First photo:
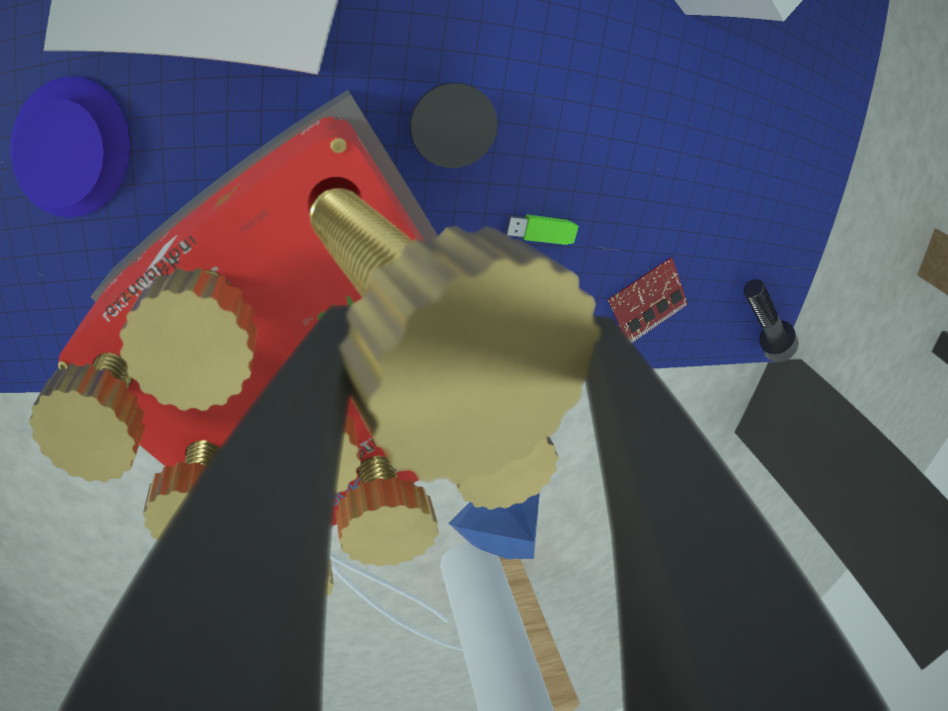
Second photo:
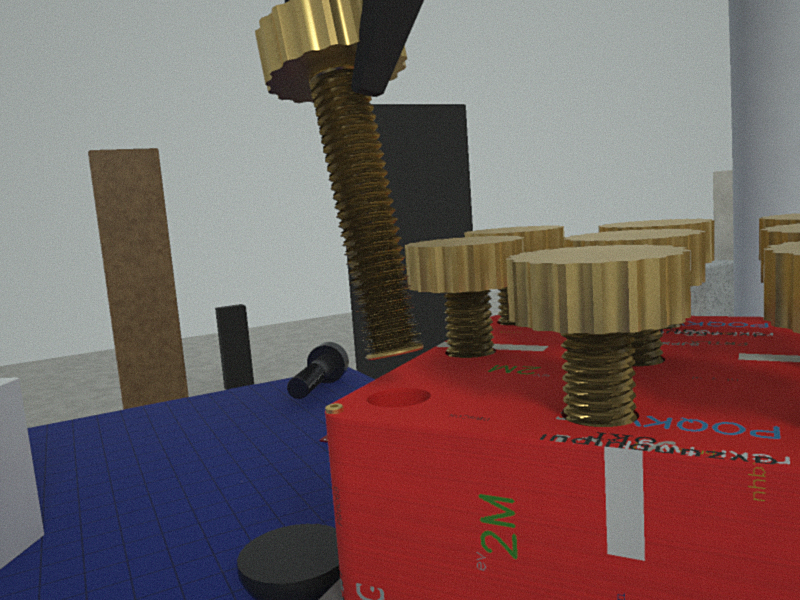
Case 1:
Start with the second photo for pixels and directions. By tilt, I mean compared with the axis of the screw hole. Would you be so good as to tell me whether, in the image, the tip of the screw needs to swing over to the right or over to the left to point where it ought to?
It needs to swing 7° over to the left.

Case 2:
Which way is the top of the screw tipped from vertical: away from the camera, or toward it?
away
